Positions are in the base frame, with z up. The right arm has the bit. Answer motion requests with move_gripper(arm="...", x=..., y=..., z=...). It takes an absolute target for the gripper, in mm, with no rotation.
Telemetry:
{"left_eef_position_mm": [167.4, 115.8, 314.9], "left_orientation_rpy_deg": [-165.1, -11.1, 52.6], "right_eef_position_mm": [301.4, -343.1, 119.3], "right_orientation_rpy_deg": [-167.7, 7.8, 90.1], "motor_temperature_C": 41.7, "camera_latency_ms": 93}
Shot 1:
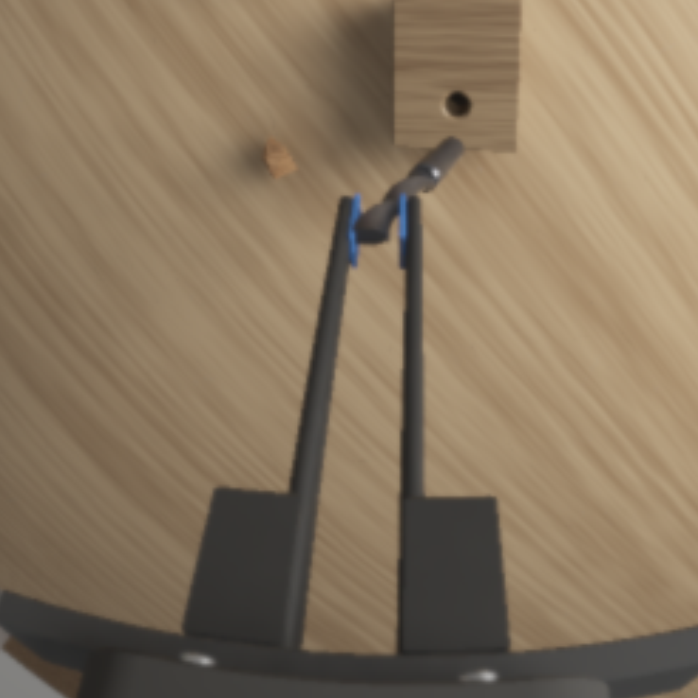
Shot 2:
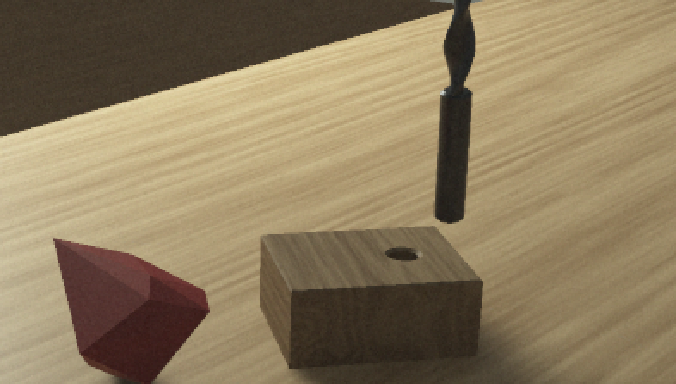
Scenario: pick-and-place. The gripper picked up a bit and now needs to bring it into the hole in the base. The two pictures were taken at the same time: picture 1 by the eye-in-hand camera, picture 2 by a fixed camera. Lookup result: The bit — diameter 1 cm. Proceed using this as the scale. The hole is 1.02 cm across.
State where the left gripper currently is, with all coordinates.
[167.4, 115.8, 314.9]
